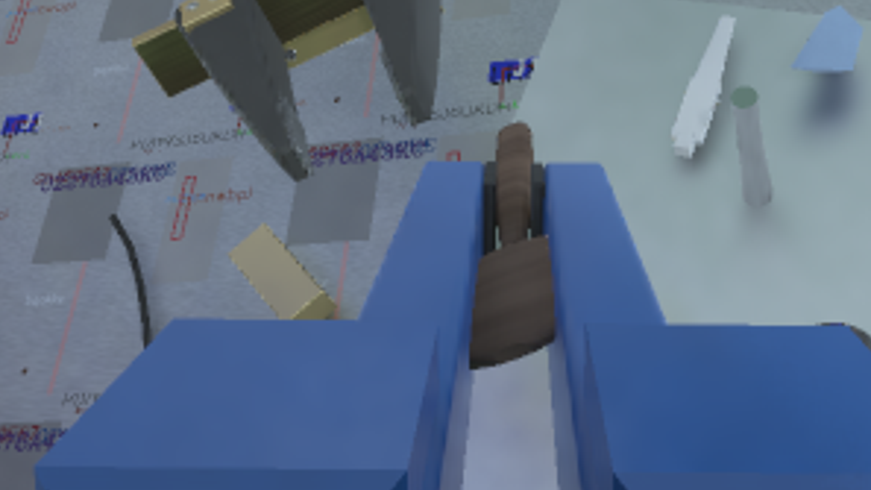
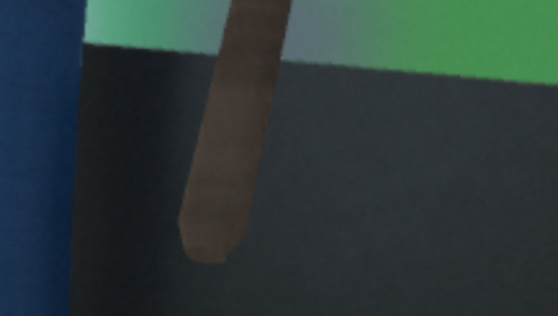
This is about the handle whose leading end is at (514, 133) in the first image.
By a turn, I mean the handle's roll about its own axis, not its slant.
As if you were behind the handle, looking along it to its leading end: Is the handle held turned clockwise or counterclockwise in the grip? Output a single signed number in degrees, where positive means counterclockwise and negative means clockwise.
22
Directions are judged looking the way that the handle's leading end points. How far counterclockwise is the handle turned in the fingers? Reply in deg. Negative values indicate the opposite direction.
22
